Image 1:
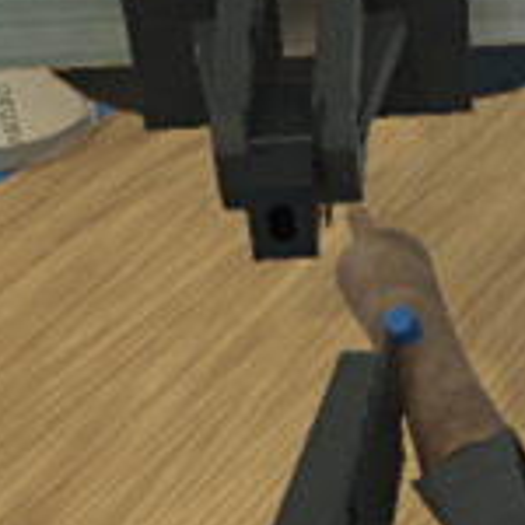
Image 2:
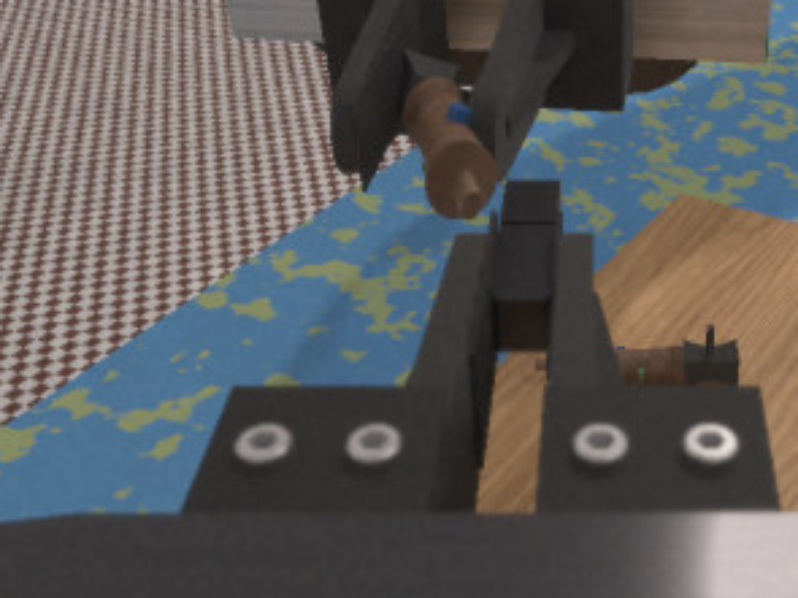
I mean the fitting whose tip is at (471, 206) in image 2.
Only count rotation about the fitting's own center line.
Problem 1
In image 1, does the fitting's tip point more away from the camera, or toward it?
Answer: away
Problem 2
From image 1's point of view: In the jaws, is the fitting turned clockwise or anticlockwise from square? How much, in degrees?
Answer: anticlockwise, 20.2 deg
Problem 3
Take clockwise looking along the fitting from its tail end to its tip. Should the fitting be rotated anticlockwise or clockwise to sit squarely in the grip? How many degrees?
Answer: clockwise, 20.2 deg
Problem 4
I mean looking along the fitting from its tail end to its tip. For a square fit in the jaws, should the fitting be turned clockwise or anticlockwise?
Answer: clockwise
